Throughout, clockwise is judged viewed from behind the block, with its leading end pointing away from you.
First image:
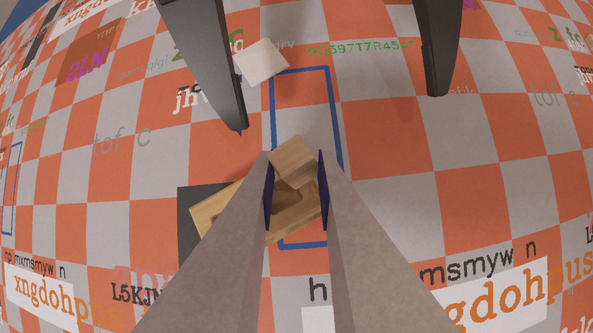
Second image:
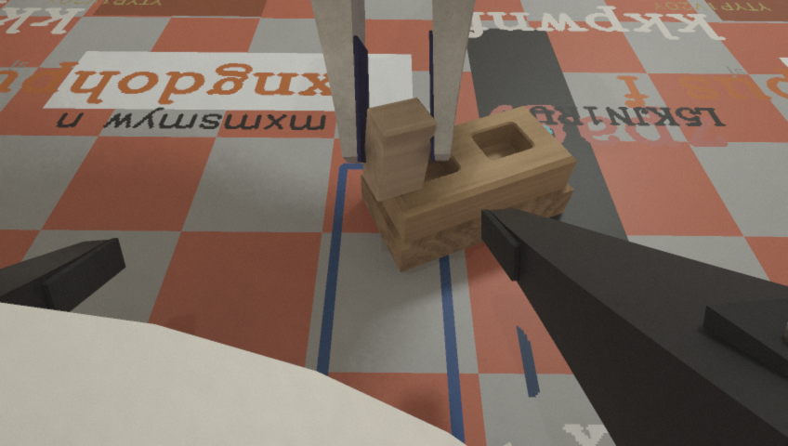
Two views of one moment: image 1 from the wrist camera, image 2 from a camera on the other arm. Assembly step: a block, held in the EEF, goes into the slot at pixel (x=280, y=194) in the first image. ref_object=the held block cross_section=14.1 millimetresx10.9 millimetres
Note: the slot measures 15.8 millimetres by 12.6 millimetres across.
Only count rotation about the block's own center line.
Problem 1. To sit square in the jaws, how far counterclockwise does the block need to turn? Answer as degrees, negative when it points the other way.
-30
